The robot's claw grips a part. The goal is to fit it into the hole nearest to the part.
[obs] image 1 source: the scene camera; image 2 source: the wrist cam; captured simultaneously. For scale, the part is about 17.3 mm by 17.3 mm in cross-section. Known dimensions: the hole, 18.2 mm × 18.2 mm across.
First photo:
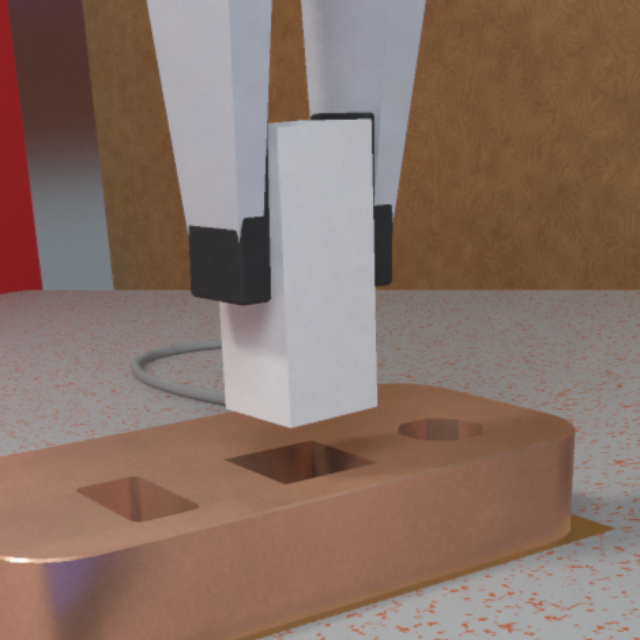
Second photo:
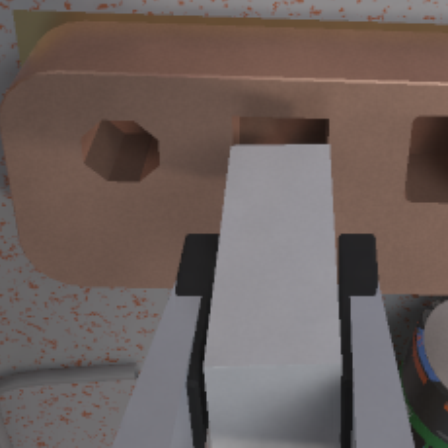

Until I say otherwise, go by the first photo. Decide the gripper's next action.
Twist the part 3 degrees clockwise, as seen from its rear end. Move the part 1.7 mm farther from the camera. Then push it straight in.
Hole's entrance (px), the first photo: (299, 461)
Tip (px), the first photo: (300, 407)
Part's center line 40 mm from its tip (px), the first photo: (289, 147)
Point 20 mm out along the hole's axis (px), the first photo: (296, 340)
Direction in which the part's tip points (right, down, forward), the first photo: [0.06, 0.94, 0.34]
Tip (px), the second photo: (281, 183)
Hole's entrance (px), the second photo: (280, 156)
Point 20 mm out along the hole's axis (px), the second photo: (275, 233)
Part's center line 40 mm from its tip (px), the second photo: (275, 386)
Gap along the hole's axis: 9.5 mm
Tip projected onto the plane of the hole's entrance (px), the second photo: (283, 149)
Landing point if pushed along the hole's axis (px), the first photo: (302, 464)
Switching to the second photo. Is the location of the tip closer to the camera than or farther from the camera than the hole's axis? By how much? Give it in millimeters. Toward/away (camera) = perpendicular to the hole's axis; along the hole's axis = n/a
Closer, 1.7 mm
